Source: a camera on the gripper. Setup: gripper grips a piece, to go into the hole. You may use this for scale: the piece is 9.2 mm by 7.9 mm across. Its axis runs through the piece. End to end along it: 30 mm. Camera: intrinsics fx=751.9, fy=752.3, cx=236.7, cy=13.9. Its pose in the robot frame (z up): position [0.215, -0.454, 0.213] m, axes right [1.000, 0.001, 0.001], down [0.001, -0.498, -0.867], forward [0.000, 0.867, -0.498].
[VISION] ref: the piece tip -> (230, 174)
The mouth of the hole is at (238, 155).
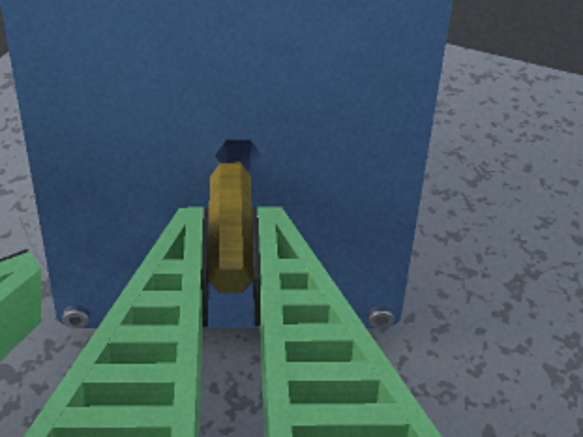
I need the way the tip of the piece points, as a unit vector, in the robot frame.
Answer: [-0.01, 1.00, 0.00]

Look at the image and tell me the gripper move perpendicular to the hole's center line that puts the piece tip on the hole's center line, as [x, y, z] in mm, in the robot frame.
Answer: [1.8, 0.0, 5.4]

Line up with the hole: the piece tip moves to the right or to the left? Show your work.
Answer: Tip at (230, 174), hole at (238, 155)
Gap along the axis ≈ 0.2 mm
Pushed straight in, it lands at (230, 174)
Its miss has a component of 7.9 px to the left
Scale that way ≈ 4.43 px/mm
Offset = 7.9 / 4.43 = 1.8 mm
Answer: right

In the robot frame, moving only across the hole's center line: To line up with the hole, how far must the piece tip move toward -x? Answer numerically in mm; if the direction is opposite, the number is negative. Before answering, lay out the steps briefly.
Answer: Move to the right ≈ 1.8 mm, along [1.00, 0.00, -0.01]
Move further from the camera ≈ -5.4 mm, along [-0.01, 0.00, -1.00]
x: 1.8 × 1.0 + -5.4 × -0.01 = 1.9 mm
Answer: -1.9

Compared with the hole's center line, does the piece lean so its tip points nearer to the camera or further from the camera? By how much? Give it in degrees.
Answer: 0°

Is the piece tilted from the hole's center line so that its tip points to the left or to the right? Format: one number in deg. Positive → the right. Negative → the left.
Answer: -1

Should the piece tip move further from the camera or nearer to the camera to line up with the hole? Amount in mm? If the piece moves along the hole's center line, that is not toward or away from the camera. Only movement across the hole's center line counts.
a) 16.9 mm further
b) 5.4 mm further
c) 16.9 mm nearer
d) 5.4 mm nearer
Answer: d

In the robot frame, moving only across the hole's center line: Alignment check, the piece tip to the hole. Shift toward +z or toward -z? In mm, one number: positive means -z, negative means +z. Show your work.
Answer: Move to the right ≈ 1.8 mm, along [1.00, 0.00, -0.01]
Move further from the camera ≈ -5.4 mm, along [-0.01, 0.00, -1.00]
z: 1.8 × -0.01 + -5.4 × -1.0 = 5.4 mm
Answer: -5.4

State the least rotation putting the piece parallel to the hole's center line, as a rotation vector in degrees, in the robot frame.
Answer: [0, 0, -1]

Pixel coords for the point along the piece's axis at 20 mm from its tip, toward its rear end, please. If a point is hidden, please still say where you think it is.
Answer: (230, 241)

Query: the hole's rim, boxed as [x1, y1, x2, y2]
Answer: [216, 139, 260, 171]

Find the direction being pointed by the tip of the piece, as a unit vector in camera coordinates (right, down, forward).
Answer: [-0.01, -0.50, 0.87]

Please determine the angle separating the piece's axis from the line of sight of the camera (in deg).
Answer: 42°

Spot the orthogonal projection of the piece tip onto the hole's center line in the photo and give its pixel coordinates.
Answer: (238, 156)
